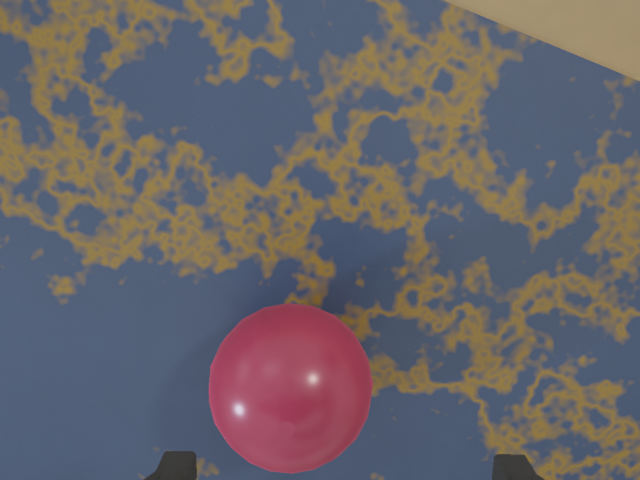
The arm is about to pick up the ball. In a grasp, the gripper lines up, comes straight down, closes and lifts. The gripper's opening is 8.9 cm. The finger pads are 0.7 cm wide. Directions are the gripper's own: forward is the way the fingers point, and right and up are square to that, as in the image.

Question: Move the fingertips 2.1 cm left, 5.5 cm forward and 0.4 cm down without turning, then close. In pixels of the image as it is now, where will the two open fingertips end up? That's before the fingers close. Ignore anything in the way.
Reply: (174, 389) and (398, 391)

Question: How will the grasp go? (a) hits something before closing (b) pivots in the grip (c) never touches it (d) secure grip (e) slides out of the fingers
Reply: d

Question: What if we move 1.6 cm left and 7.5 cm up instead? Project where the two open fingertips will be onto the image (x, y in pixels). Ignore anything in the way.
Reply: (130, 219) and (456, 223)
